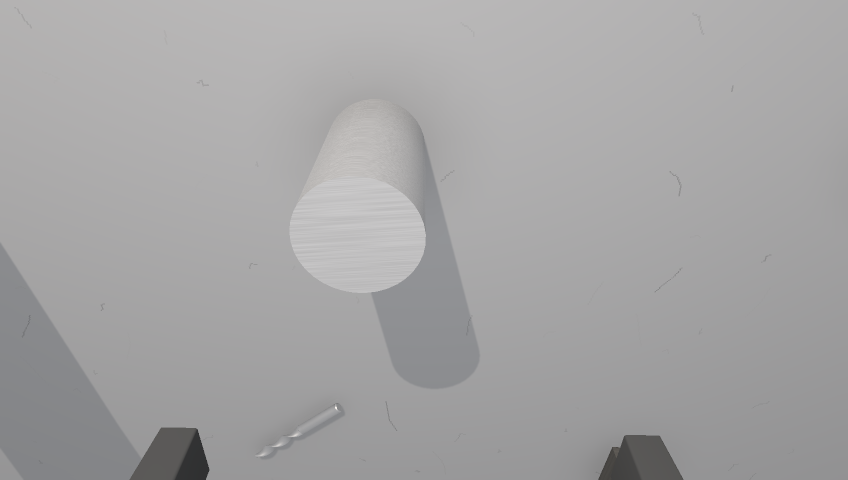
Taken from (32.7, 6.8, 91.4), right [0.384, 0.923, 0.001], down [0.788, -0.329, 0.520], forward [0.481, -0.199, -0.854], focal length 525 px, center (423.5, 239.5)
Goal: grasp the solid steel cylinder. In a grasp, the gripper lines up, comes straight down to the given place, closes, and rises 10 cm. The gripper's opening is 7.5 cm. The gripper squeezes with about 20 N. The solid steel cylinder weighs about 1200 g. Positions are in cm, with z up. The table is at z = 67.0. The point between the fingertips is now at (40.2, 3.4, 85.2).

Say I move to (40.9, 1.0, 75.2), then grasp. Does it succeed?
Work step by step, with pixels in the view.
Open fingertips: (260, 237) and (469, 242)
Their height above the table: 8.2 cm
Way in: clear.
The fingers overlap it by 0.5 cm from their tips.
Width at the pads: 4.7 cm
Once gripped, the pads press on it head-on.
Weight: about 1200 g
Center of mass: (368, 185), 0.4 cm horizontally from the middle of where it's gripped
The pads can hold that.
Answer: Yes
